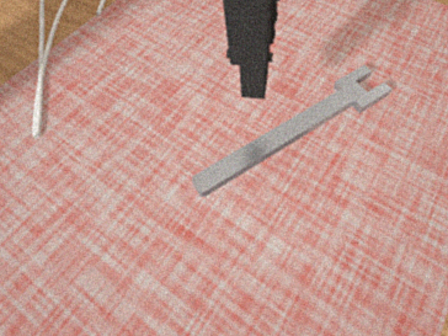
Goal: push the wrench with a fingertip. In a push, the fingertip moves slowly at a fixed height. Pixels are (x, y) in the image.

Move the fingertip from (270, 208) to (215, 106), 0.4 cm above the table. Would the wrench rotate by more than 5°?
Yes
